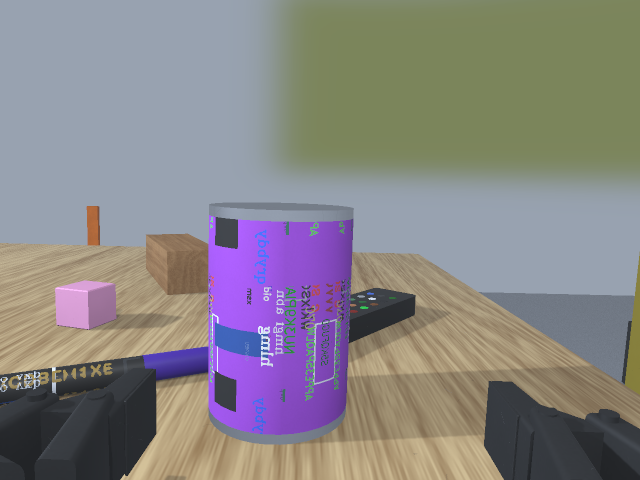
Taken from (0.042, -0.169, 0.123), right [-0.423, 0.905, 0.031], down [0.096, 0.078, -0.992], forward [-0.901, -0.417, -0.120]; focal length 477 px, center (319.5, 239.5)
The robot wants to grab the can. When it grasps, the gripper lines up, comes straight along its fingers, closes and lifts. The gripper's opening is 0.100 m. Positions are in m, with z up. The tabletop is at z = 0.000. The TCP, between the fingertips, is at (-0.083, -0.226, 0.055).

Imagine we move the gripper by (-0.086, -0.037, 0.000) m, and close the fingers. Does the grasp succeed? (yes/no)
no

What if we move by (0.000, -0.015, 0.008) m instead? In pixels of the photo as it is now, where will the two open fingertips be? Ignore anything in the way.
(121, 365) and (439, 377)

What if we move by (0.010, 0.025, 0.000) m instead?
(200, 435) and (581, 449)

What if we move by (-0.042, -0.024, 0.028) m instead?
(187, 279) and (438, 287)
